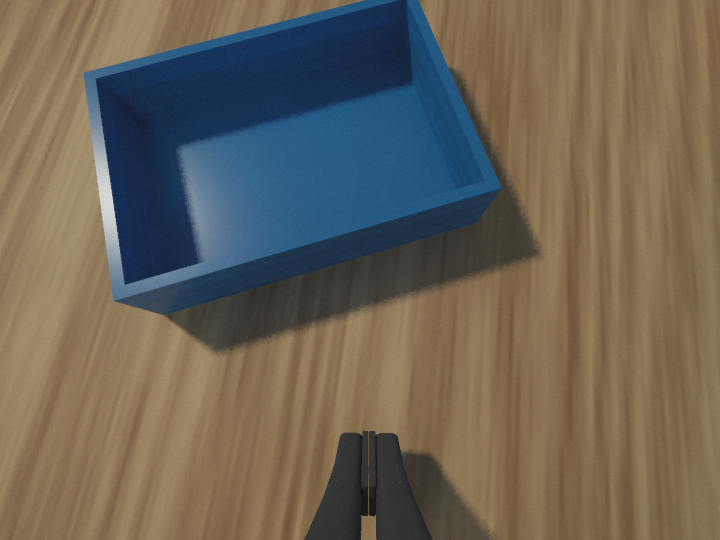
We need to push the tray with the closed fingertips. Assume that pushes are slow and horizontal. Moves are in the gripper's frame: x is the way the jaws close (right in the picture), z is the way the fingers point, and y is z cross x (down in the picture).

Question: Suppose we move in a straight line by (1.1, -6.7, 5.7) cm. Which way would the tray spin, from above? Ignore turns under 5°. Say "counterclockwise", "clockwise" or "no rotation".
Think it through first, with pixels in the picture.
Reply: The push goes from (368, 445) to (398, 188).
In the picture, it goes mostly up.
The center of mass is at (291, 157).
The push's line passes right of the center of mass.
Pushing up, right of the center of mass, turns it counterclockwise.
Answer: counterclockwise
